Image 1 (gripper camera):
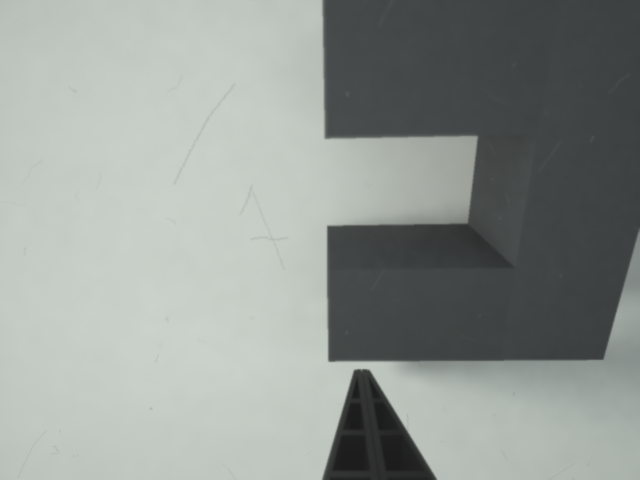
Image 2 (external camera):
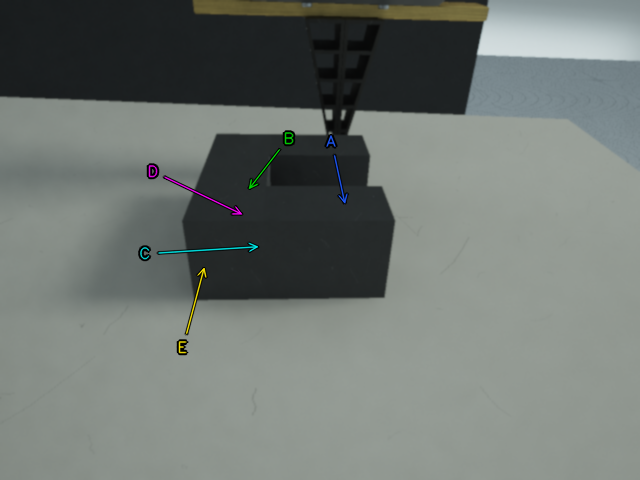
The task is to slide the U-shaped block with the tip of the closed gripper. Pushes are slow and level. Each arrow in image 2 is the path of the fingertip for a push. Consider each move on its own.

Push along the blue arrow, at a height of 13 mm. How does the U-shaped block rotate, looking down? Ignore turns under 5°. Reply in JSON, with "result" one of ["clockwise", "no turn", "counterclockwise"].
{"result": "clockwise"}

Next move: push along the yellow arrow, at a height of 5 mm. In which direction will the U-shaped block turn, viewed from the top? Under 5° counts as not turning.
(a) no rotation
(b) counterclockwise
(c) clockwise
c
